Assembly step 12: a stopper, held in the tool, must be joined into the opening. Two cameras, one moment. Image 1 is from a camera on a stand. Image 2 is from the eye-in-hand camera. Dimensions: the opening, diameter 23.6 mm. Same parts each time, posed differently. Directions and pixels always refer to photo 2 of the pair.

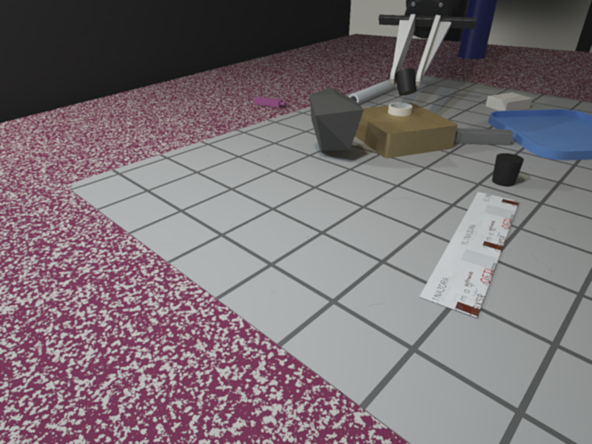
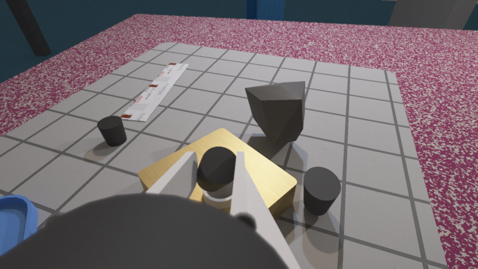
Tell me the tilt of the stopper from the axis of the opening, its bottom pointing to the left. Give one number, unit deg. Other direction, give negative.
16
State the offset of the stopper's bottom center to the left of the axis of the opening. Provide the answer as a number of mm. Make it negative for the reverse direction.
6.6
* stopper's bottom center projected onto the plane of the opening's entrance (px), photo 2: (212, 190)

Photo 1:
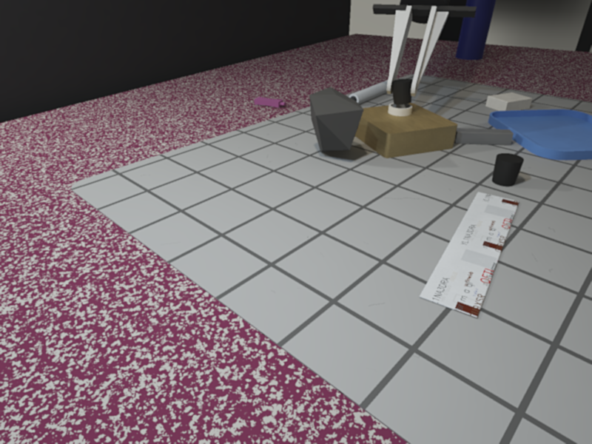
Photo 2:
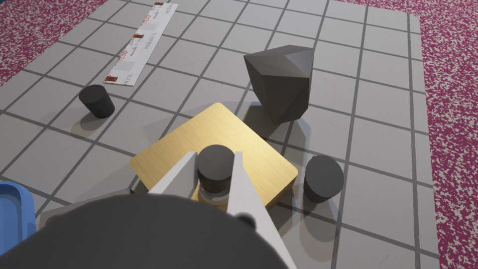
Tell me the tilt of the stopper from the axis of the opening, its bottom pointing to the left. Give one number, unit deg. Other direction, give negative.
8
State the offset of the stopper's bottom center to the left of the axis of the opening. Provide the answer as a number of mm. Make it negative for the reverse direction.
1.8
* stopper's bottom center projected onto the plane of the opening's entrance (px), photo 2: (215, 181)

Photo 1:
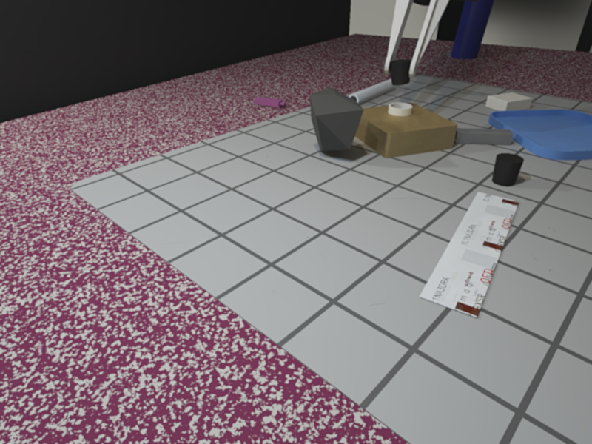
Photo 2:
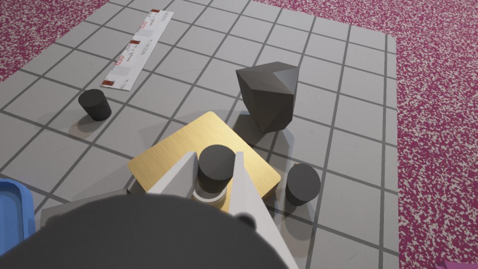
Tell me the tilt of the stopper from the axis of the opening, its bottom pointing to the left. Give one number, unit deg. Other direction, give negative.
10
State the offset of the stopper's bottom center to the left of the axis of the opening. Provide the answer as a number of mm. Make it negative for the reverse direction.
-3.1
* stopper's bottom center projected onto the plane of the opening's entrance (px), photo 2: (214, 192)

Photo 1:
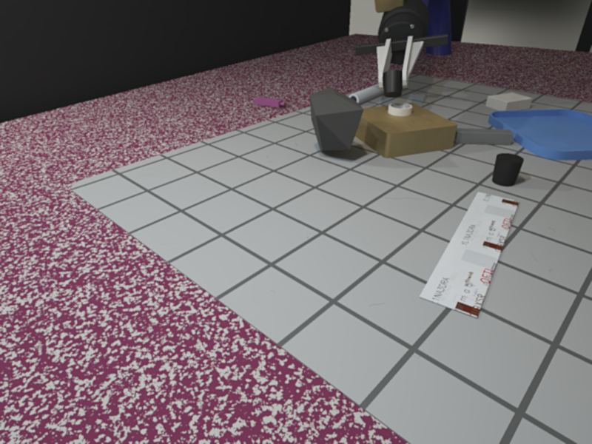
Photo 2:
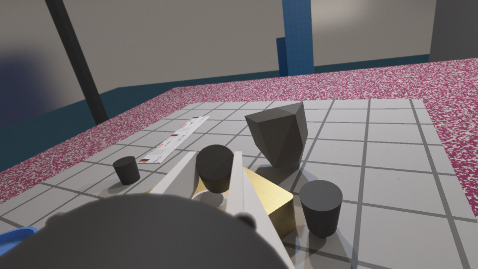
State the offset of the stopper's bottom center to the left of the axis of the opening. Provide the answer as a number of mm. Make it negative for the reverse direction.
-11.4
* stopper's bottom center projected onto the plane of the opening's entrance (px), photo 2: (222, 195)

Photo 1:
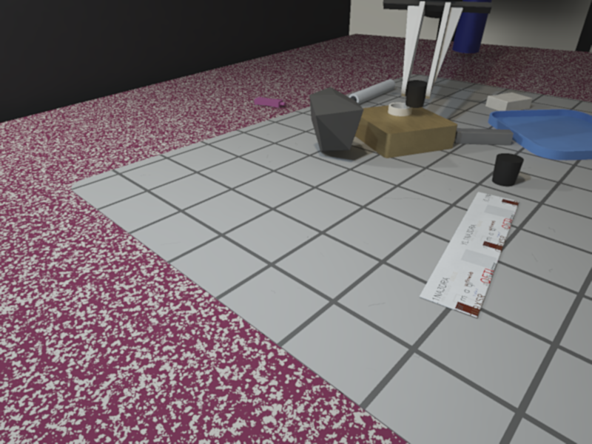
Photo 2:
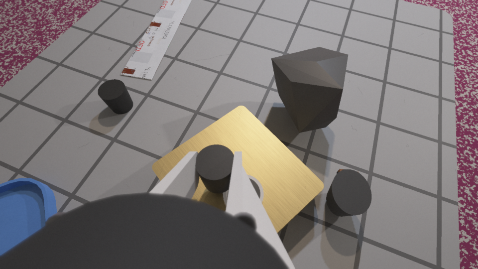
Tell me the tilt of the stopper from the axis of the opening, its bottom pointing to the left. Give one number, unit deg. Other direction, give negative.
0
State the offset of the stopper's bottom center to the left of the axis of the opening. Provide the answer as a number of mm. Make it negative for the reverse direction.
16.0
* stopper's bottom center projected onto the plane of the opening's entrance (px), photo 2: (219, 181)

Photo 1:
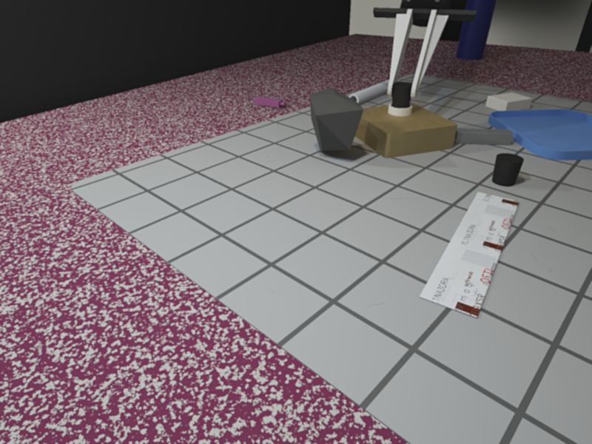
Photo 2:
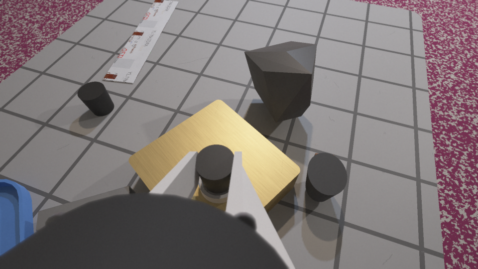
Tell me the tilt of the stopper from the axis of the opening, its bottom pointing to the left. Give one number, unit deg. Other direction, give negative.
0
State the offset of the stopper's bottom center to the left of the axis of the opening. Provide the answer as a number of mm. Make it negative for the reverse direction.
0.0
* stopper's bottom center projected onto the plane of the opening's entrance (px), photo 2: (218, 179)
